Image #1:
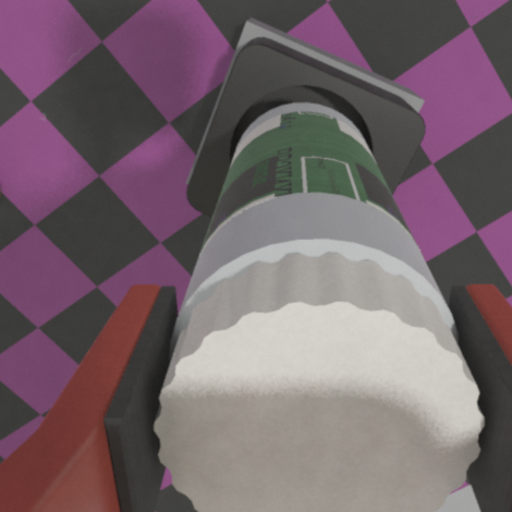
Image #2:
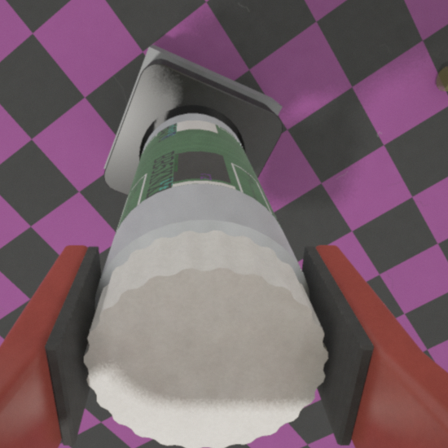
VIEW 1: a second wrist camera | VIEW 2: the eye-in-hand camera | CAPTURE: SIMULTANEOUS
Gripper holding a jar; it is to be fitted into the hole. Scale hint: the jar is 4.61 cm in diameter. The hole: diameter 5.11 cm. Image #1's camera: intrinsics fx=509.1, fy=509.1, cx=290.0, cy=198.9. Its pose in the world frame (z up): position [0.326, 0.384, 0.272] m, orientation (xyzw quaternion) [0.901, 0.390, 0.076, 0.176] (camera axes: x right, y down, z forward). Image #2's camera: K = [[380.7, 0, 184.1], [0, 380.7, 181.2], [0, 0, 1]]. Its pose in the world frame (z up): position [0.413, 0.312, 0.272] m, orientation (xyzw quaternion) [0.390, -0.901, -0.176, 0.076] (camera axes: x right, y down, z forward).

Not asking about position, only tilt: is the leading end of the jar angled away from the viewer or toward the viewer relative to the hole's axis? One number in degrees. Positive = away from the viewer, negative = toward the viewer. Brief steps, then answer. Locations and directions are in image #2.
If it were straight, the jar would be seen about 19° from end-on
It's seen about 19° from end-on
Its rear end leans 19 - 19 = 0°
Final answer: 0
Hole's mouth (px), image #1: (301, 157)
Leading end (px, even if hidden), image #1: (301, 169)
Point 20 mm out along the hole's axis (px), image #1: (302, 176)
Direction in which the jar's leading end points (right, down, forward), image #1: [0.00, -0.38, 0.93]
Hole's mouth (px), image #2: (192, 158)
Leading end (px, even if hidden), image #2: (192, 162)
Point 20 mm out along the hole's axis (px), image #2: (193, 173)
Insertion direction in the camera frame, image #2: [0.00, -0.38, 0.93]
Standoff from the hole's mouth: 9.5 mm
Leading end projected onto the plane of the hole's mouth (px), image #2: (192, 156)
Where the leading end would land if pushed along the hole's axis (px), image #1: (301, 160)
